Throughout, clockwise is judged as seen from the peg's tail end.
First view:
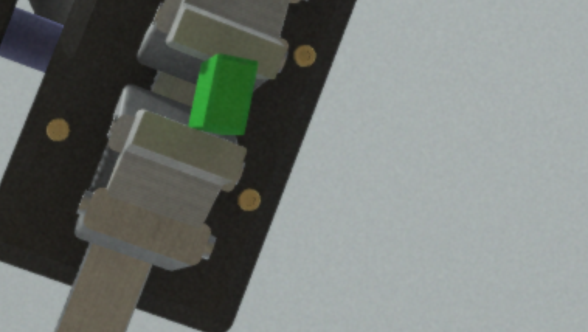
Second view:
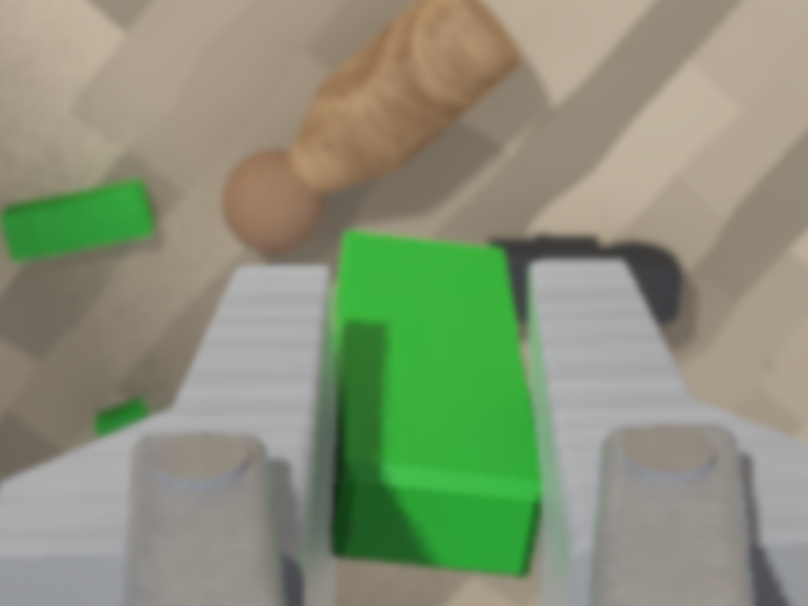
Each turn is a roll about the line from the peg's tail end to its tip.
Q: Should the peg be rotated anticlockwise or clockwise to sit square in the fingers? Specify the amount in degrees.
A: Anticlockwise, 9°
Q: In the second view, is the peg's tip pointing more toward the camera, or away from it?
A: Away
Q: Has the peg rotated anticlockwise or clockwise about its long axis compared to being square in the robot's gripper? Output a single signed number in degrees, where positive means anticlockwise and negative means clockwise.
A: -9
